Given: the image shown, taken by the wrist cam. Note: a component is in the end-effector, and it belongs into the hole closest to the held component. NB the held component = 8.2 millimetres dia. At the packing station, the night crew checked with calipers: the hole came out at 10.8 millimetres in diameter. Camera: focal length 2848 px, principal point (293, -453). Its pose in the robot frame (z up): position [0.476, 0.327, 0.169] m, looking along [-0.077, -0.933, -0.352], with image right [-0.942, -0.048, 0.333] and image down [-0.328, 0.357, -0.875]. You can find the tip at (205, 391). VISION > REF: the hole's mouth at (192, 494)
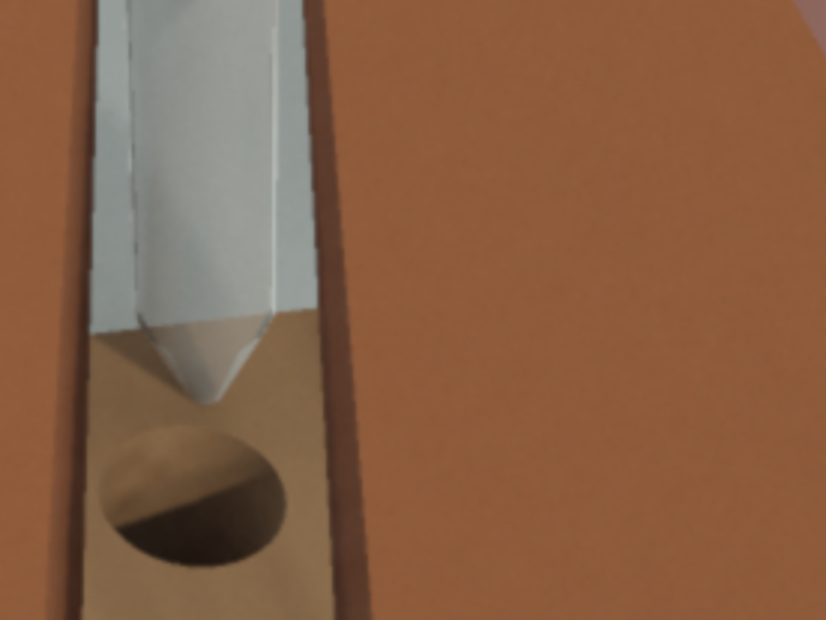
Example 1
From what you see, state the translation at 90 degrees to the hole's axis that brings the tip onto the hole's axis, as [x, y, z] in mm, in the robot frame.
[-0.1, 8.0, -0.6]

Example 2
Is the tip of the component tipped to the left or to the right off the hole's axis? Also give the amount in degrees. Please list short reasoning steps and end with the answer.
Tip at (205, 391)
20 mm back along its center line: (202, 140)
If it were straight, that would be at (250, 118)
The difference has a component of 43.3 px to the left
At about 17.96 px/mm, that's 43.3 / 17.96 = 2.4 mm
Its tail end leans asin(2.4 / 20) = 7° that way, so its tip points to the right
So: right, 7°

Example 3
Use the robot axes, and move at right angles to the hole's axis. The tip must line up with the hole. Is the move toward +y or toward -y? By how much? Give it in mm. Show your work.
Move to the right ≈ 0.2 mm, along [-0.98, 0.03, 0.19]
Move away from the viewer ≈ -8.0 mm, along [-0.01, -1.00, 0.08]
y: 0.2 × 0.03 + -8.0 × -1.0 = 8.0 mm
So: +y, 8.0 mm

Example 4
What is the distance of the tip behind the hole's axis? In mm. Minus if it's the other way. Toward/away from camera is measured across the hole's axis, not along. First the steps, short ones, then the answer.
Tip at (205, 391), hole at (192, 494)
Gap along the axis ≈ 0.3 mm
Pushed straight in, it lands at (204, 395)
Its miss has a component of 99.9 px away from the viewer
Scale that way ≈ 12.42 px/mm
Offset = 99.9 / 12.42 = 8.0 mm
So: 8.0

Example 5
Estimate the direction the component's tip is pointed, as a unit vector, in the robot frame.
[-0.31, -0.19, -0.93]

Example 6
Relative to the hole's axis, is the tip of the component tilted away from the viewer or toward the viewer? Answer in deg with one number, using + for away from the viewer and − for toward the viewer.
7

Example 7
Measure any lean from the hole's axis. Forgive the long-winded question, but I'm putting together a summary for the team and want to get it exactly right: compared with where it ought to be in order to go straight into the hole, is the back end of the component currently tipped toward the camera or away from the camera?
Toward

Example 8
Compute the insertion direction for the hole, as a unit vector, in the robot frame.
[-0.20, -0.08, -0.98]

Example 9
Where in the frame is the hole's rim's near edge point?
(180, 565)

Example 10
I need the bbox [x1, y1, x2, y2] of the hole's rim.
[98, 425, 286, 567]

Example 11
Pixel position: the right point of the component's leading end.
(222, 392)

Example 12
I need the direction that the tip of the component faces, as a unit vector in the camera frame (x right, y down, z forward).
[-0.01, 0.85, 0.53]

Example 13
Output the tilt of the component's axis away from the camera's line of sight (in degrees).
42°

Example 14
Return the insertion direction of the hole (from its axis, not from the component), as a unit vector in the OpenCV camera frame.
[-0.14, 0.89, 0.43]

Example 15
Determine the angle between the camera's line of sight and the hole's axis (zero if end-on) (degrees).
46°

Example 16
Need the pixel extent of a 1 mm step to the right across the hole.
17.7
